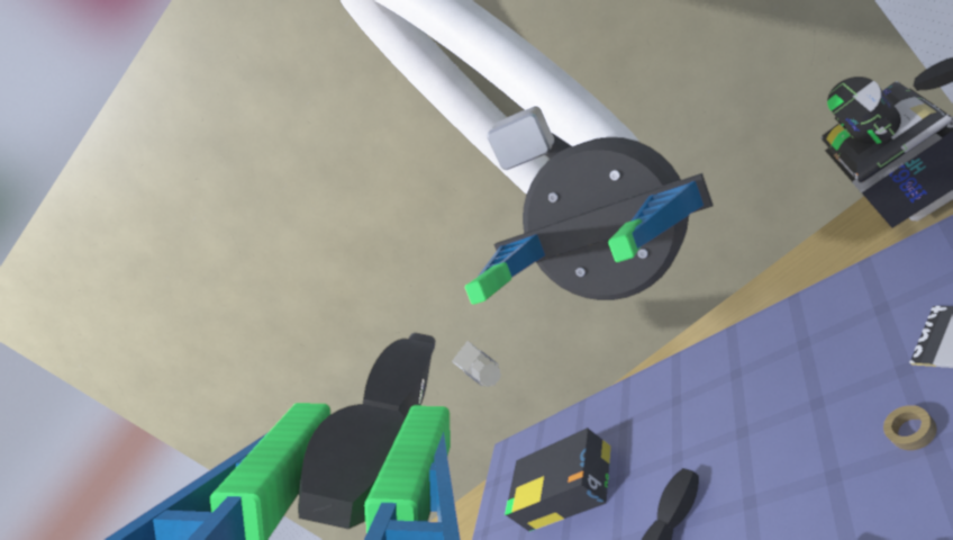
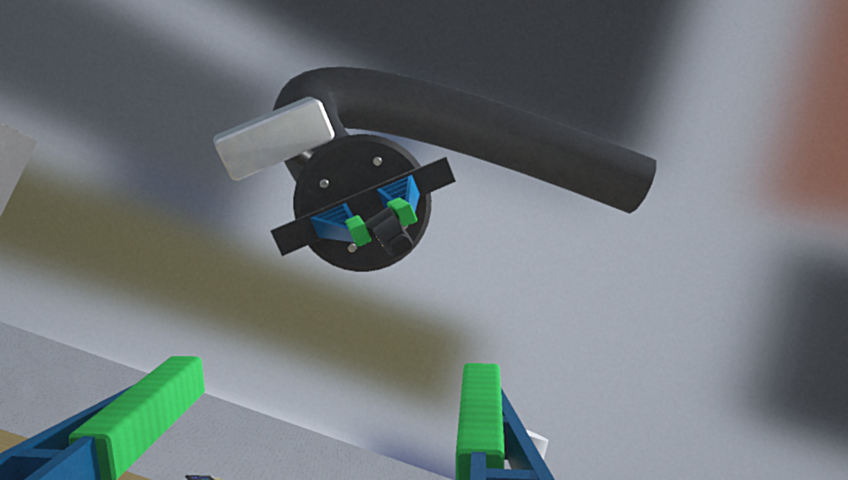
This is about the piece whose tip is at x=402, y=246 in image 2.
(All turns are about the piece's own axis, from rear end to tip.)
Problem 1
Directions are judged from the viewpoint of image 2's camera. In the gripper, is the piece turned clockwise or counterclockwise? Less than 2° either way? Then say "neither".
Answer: counterclockwise

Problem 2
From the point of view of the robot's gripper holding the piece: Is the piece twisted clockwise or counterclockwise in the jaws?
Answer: clockwise

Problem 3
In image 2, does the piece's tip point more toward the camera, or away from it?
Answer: toward

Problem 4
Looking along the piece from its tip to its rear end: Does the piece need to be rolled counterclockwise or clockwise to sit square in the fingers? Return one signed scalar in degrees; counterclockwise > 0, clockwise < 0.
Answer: -10.8

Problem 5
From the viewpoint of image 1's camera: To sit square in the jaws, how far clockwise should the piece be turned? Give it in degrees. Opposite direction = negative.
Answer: -10.8
